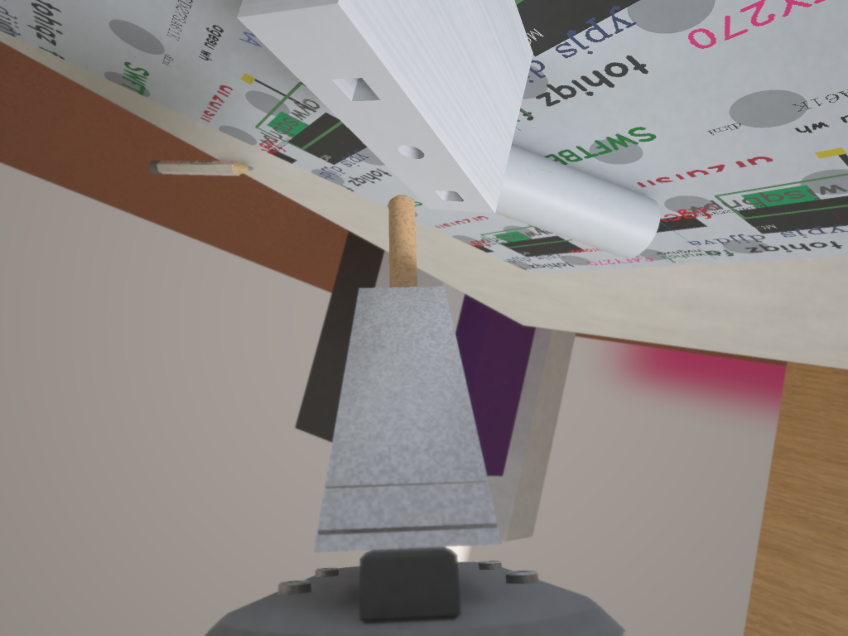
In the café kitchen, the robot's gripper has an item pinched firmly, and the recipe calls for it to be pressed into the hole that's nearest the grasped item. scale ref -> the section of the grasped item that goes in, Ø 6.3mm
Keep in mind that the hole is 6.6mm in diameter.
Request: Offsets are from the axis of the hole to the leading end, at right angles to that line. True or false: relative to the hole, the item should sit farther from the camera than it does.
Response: False
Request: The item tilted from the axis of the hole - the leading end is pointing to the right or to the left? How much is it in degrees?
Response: 13.4° left
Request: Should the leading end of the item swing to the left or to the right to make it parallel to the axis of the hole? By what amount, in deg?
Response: 13.4° right
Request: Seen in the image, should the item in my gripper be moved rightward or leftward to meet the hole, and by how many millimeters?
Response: Leftward, 0.7 mm
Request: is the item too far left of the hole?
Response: no
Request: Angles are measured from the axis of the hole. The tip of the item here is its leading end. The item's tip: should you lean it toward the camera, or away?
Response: toward
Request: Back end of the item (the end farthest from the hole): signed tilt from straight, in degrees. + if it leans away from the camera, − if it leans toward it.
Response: -17.6°
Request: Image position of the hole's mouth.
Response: (411, 152)
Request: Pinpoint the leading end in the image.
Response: (401, 200)
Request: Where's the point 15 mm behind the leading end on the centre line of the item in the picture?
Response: (402, 254)
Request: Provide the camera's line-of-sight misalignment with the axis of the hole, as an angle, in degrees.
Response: 66.1
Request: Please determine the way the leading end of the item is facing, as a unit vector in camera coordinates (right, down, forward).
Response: [-0.04, -0.92, 0.38]
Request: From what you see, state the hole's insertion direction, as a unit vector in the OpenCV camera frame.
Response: [0.24, -0.96, 0.12]
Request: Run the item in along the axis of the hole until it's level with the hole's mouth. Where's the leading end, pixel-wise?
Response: (412, 158)
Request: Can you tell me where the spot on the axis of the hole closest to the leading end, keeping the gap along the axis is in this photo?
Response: (399, 195)
